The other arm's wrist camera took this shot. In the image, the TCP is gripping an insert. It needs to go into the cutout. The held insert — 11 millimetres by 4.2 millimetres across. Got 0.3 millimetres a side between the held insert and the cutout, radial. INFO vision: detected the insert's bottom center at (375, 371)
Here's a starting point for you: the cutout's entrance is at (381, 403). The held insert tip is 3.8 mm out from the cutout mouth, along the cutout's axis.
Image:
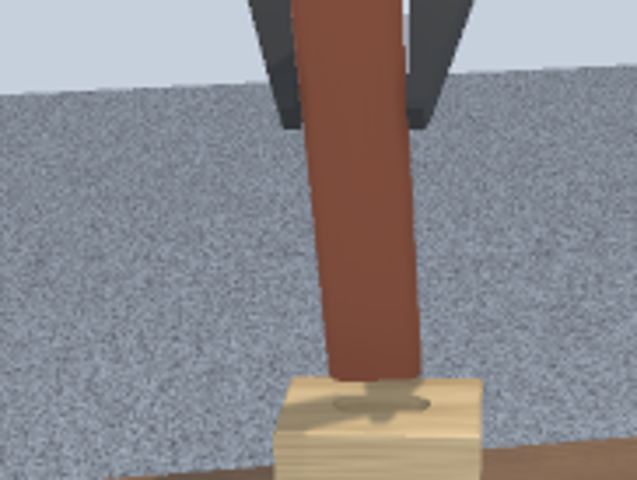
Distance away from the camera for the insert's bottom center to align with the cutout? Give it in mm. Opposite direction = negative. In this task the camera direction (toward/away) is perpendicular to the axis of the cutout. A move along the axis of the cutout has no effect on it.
-1

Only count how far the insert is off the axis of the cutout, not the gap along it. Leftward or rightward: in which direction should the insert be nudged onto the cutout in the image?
Rightward

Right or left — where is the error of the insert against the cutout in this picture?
Left

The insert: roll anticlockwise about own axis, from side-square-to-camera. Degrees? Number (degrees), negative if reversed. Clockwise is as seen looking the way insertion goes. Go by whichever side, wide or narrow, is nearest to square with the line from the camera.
-6.3

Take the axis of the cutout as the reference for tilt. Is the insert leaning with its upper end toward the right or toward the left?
Its upper end is leaning toward the left.

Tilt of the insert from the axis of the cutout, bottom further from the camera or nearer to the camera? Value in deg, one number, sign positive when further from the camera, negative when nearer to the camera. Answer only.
9.5

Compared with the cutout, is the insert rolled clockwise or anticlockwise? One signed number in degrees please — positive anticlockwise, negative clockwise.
0.0

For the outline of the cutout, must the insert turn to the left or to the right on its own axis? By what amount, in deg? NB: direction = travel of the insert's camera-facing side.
0.0°

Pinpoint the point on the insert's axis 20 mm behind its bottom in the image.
(362, 209)

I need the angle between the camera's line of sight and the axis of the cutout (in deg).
66.7

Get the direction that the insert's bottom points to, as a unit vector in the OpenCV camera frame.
[0.06, 0.77, 0.64]

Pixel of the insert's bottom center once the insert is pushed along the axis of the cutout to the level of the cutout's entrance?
(376, 401)

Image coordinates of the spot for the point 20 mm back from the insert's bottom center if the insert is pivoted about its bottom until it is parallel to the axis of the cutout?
(370, 198)
